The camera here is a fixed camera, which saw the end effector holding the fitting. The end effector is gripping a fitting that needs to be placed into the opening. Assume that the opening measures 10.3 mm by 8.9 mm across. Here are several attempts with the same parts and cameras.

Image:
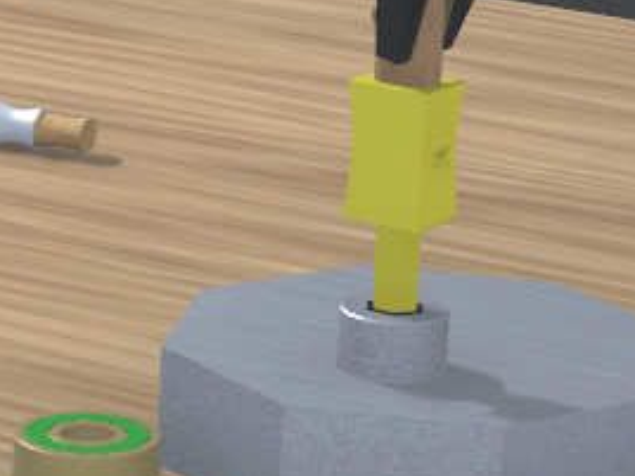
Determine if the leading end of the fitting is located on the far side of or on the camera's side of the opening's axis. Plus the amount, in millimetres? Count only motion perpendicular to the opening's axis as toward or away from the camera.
0 mm
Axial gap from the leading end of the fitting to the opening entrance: 0 mm

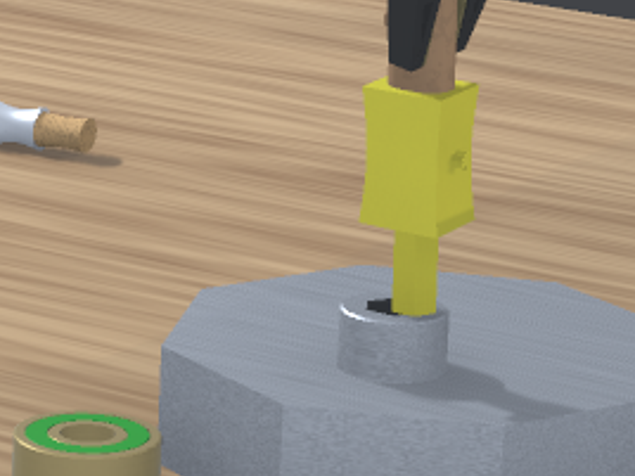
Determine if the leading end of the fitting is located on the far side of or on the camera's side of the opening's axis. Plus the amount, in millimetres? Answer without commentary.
Camera's side, 2 mm
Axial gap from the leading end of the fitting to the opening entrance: 0 mm

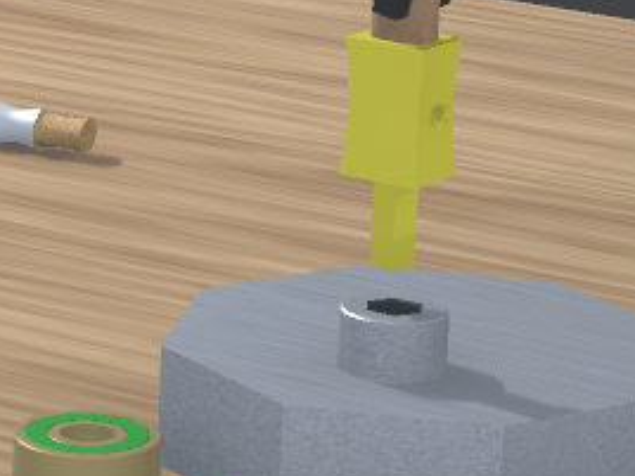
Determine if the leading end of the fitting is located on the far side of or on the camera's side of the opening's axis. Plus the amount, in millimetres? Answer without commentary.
Far side, 1 mm
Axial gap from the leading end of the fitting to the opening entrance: 8 mm

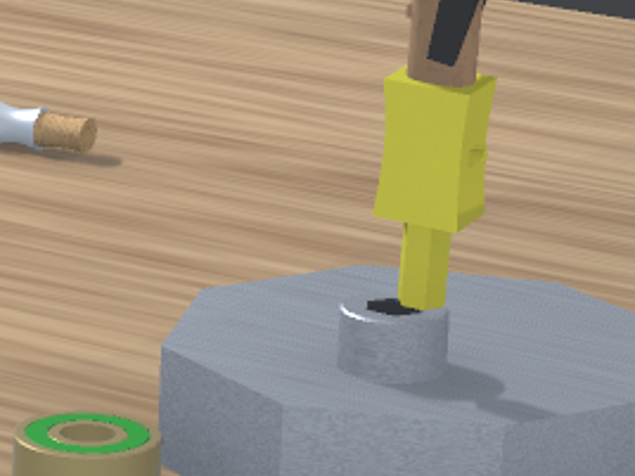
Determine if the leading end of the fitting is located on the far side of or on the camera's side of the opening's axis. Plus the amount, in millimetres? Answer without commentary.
Camera's side, 7 mm
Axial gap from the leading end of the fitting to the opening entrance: 3 mm

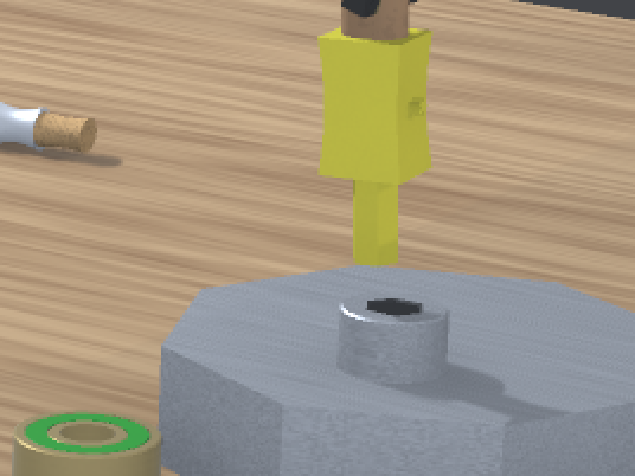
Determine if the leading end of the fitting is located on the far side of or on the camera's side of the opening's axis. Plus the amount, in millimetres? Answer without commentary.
Far side, 1 mm
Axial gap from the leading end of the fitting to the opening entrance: 8 mm

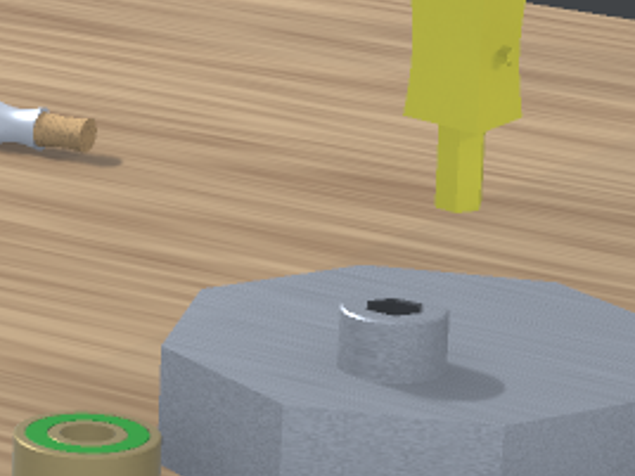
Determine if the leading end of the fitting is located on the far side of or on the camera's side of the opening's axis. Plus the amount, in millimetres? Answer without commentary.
Camera's side, 6 mm
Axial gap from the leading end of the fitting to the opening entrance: 20 mm

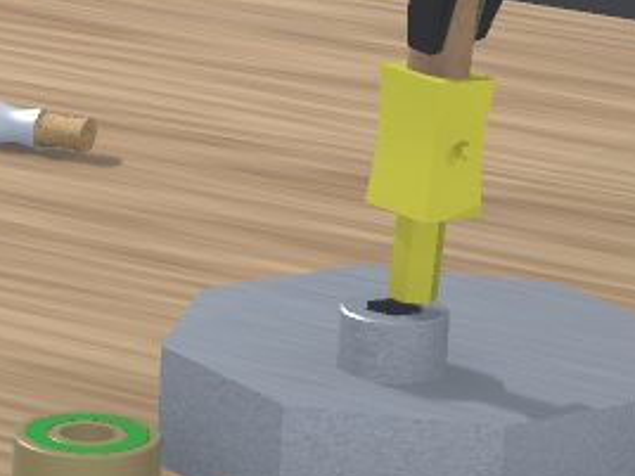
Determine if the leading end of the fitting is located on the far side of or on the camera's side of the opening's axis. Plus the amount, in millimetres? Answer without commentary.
Camera's side, 2 mm
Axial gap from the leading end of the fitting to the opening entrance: 2 mm

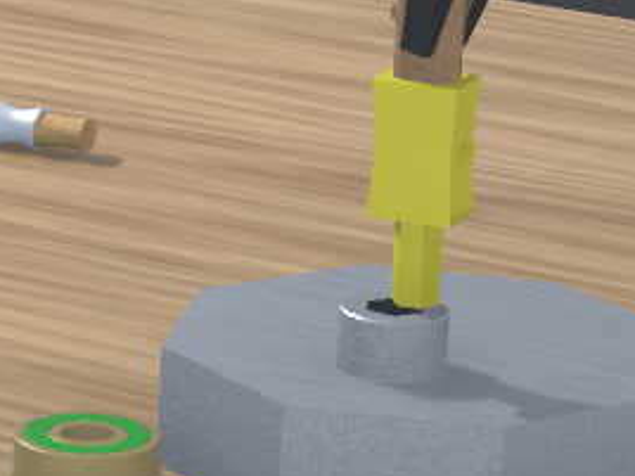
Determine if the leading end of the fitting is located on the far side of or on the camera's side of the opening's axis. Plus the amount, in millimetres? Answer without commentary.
Far side, 2 mm
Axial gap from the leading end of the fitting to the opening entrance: 1 mm
